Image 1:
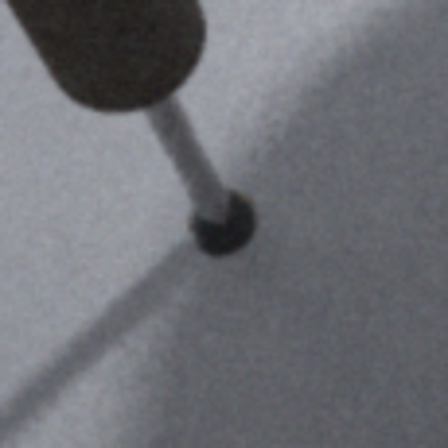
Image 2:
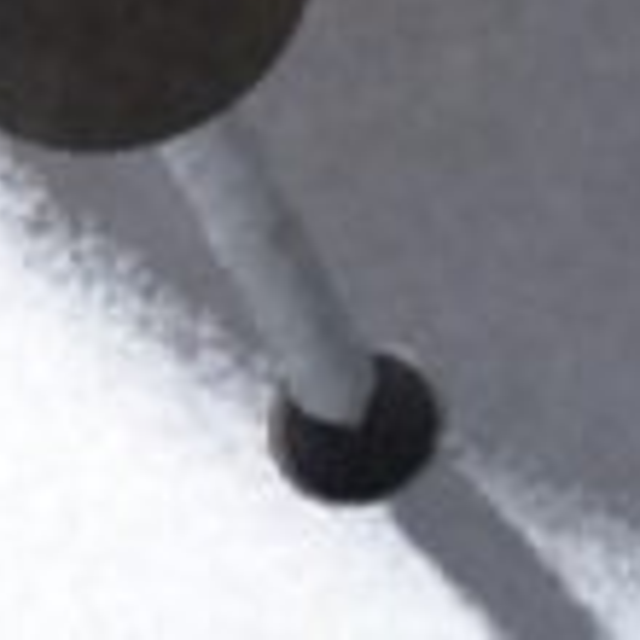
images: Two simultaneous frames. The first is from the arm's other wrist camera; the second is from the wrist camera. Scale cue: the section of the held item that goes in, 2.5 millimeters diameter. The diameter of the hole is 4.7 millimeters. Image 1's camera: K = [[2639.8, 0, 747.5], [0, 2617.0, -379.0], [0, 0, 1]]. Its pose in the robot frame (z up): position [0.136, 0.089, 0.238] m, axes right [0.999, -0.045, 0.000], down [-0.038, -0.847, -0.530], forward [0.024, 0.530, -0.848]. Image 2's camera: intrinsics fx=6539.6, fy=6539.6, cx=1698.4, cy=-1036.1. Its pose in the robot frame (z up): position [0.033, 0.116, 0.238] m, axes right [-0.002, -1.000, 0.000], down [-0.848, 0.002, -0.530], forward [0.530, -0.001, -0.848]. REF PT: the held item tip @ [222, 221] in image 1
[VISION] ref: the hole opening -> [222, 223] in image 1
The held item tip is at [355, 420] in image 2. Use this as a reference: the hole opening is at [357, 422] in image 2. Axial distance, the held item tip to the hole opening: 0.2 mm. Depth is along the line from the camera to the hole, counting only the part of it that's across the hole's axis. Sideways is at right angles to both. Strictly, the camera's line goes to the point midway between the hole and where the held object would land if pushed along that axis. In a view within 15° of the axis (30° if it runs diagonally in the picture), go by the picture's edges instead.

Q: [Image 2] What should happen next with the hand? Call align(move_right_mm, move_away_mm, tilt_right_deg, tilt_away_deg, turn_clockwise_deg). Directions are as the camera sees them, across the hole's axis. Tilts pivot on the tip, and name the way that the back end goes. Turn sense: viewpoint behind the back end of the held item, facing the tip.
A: align(0.0, 0.0, 0, 0, 0)
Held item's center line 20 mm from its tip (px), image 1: [170, 123]
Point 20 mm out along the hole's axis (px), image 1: [173, 125]
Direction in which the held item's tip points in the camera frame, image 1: [0.01, 0.53, 0.85]
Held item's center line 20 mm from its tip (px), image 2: [227, 177]
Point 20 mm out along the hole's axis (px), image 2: [231, 174]
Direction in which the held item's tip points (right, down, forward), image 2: [0.00, 0.52, 0.85]
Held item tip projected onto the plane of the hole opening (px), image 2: [355, 422]
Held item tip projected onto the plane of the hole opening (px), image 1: [222, 222]
